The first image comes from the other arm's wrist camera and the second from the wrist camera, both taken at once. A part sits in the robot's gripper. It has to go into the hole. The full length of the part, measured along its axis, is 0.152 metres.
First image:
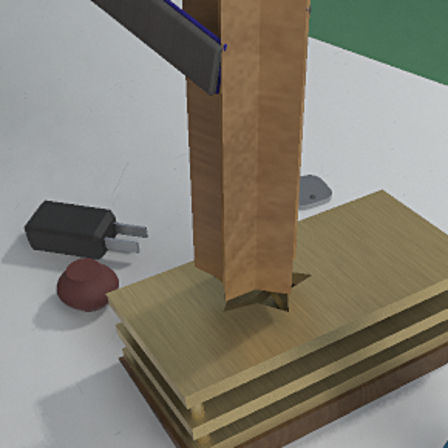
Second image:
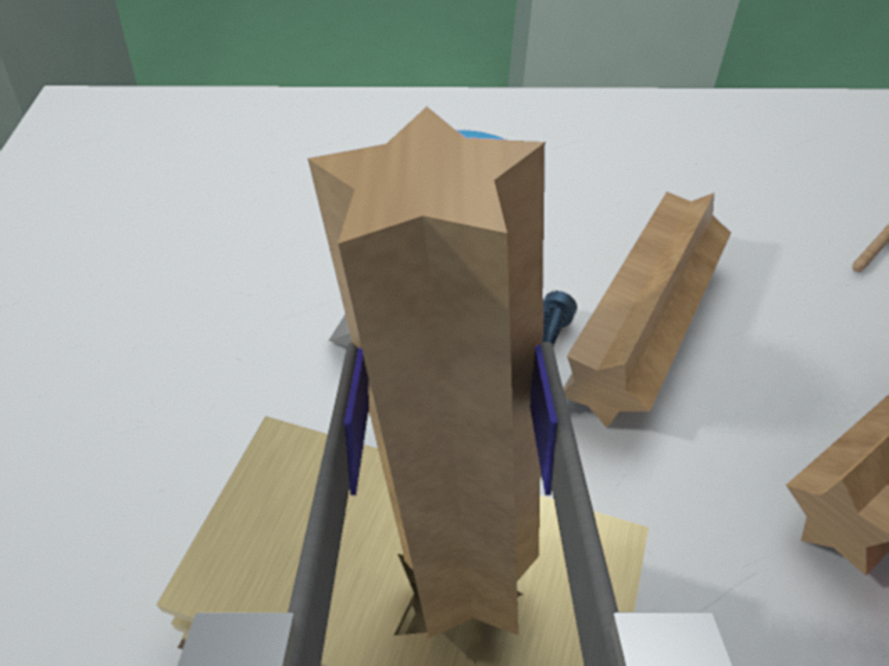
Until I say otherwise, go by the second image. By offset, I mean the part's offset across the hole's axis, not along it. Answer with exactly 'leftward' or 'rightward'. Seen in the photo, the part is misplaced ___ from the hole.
rightward
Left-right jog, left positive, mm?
6.1 mm
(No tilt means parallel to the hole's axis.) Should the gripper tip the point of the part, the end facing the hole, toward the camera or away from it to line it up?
Away from it
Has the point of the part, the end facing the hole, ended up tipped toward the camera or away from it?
Toward the camera
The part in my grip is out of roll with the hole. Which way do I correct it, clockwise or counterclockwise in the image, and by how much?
Clockwise, by 18.4°.
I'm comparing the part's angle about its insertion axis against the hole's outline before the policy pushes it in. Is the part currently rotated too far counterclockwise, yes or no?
Yes.
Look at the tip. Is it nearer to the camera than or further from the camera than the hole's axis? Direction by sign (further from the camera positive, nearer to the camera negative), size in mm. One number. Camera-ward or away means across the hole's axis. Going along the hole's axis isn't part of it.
0.8
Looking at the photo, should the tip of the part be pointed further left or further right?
It should be pointed further left.
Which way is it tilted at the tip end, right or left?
right
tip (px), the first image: [249, 271]
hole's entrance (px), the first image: [260, 284]
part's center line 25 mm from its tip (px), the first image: [249, 219]
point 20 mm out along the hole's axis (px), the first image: [256, 245]
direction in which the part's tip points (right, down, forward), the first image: [-0.09, 0.74, 0.67]
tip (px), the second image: [472, 579]
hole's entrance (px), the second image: [452, 593]
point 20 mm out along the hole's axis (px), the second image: [453, 568]
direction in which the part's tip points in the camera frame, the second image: [0.08, 0.70, 0.71]
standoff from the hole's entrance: 10.7 mm
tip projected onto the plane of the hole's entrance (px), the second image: [471, 592]
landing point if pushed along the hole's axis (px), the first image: [251, 292]
